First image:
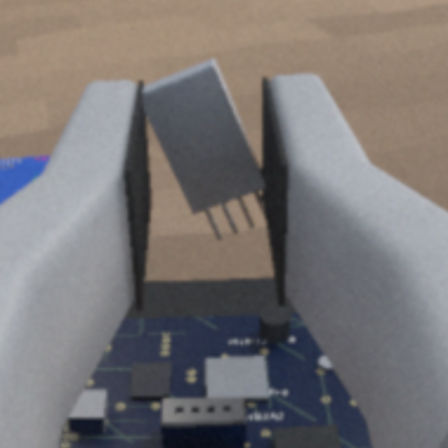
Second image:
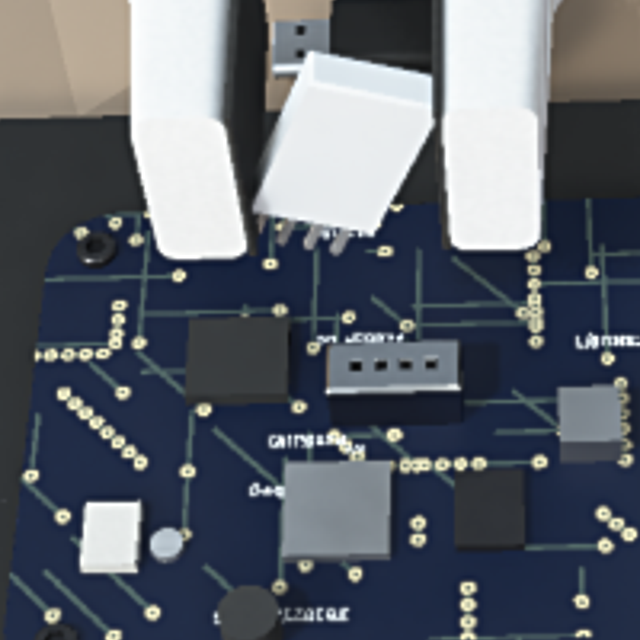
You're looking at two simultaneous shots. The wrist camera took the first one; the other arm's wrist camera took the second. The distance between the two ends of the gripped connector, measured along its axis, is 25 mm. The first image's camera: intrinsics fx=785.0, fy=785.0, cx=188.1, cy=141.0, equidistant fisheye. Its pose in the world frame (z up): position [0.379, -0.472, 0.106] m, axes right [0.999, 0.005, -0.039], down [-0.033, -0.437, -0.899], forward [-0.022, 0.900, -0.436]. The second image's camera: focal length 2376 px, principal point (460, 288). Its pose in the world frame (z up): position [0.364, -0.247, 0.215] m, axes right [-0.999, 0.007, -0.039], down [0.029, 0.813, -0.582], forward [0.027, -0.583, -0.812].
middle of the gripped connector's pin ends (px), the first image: (244, 230)
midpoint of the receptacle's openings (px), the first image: (203, 409)
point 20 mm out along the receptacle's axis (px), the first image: (199, 313)
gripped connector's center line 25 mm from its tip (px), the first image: (176, 79)
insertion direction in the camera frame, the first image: [0.04, 0.90, 0.44]
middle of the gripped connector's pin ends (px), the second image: (294, 243)
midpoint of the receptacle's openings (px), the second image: (393, 364)
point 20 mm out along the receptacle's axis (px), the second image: (380, 246)
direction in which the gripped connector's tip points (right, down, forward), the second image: [-0.32, 0.51, 0.80]
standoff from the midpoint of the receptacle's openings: 30.0 mm
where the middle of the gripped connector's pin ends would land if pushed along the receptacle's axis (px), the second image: (323, 422)
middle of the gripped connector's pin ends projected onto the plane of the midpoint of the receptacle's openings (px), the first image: (244, 379)
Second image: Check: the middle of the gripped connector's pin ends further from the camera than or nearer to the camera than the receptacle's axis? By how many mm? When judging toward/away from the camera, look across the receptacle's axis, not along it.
nearer, 5.8 mm
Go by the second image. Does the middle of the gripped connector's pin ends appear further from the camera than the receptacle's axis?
no
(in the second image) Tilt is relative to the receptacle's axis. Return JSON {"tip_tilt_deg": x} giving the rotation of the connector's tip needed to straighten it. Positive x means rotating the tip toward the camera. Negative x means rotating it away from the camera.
{"tip_tilt_deg": 6}
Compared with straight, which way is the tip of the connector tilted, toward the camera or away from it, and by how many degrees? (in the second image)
Away from the camera, 6°
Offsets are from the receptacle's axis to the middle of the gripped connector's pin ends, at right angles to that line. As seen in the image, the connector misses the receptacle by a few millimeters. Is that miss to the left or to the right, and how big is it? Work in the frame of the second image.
To the left, 7.8 mm
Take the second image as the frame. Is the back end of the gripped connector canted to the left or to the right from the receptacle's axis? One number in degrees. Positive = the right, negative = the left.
+20
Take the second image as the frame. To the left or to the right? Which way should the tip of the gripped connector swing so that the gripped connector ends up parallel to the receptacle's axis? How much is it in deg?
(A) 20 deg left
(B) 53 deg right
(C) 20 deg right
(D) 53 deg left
C
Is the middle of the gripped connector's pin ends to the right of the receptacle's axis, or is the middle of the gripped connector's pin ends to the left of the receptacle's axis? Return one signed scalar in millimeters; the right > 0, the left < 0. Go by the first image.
+6.9
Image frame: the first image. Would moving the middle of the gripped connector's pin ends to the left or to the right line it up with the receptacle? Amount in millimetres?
left, 6.9 mm
